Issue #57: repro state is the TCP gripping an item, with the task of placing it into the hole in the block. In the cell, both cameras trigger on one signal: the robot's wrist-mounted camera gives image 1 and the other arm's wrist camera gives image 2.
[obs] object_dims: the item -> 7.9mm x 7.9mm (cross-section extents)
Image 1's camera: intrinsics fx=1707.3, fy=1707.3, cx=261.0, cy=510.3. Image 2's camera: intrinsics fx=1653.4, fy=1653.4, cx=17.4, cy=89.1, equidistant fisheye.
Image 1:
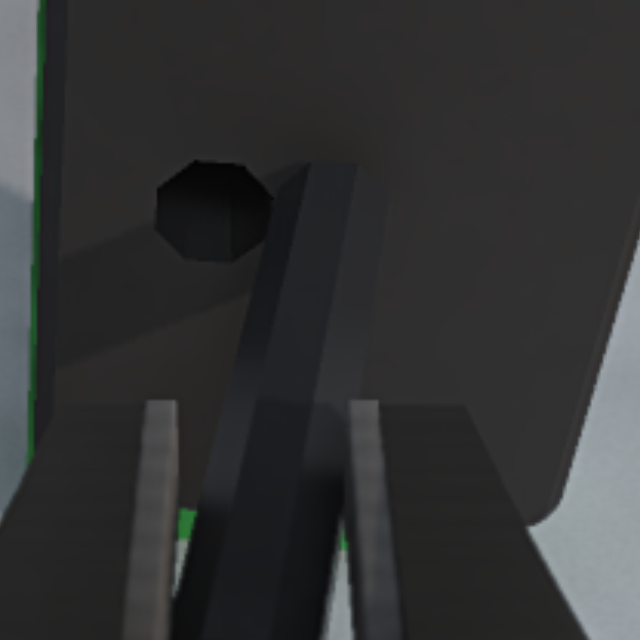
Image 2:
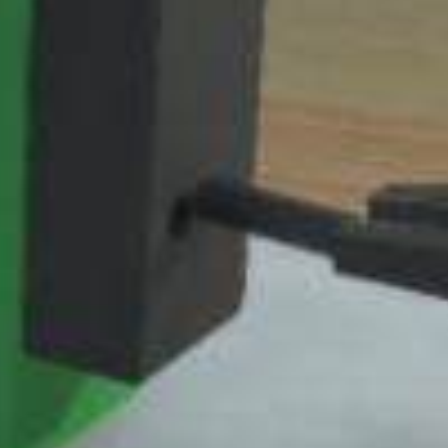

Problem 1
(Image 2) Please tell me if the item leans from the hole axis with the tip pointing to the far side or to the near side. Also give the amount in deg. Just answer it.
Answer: 9 deg to the far side
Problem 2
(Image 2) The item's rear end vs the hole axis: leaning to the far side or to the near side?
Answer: near side
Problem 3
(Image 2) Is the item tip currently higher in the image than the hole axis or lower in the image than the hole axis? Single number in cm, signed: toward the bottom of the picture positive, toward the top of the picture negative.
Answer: -0.44
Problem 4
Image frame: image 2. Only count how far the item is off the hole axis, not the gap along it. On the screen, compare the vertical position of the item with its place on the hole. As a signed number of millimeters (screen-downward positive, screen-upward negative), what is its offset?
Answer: -4.4 mm
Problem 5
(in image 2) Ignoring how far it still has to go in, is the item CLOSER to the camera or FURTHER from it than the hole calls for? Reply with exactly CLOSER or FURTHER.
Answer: FURTHER
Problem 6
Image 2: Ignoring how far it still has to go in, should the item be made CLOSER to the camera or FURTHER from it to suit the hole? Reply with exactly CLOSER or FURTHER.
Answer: CLOSER
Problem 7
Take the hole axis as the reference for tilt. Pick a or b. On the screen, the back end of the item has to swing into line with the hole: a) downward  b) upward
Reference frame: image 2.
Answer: b
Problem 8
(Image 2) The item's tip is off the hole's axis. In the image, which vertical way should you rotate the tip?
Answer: Down
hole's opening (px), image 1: (213, 213)
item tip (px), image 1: (333, 210)
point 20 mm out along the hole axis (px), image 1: (215, 382)
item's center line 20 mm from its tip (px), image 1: (300, 374)
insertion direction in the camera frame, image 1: [-0.03, -0.66, 0.75]
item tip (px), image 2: (206, 197)
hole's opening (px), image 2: (180, 217)
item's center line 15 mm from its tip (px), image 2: (276, 217)
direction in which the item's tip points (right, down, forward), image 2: [-0.74, -0.20, 0.65]
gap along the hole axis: 0.08 cm
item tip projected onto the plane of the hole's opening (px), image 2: (202, 196)
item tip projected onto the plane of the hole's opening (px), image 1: (333, 204)
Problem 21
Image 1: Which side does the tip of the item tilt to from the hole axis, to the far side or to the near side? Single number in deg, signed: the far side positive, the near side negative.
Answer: 1
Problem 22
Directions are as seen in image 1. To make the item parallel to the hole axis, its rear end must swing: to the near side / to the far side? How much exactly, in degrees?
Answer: 1 deg to the far side
